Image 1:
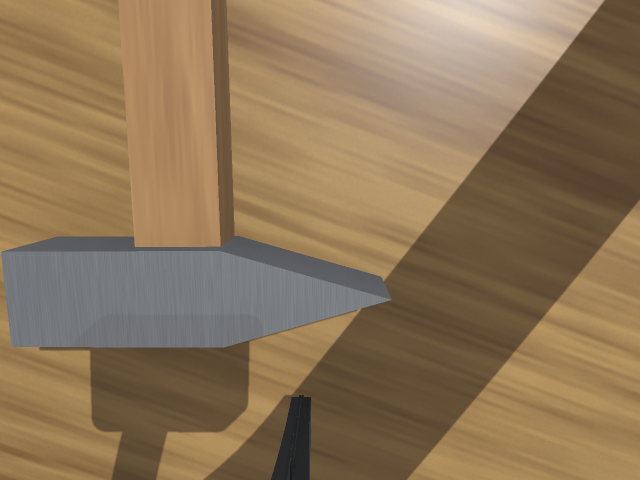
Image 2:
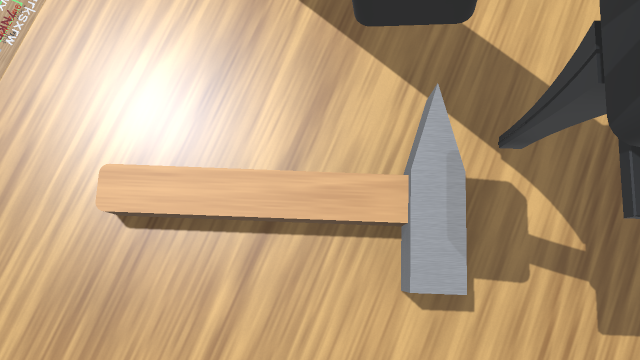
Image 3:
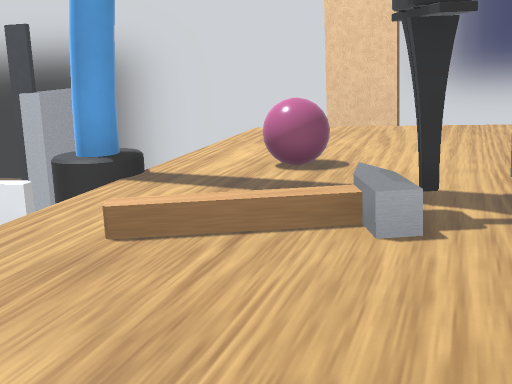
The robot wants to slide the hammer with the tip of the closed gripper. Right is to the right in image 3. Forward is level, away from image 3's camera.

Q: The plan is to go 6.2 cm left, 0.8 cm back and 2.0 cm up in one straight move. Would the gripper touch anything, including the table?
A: Yes.
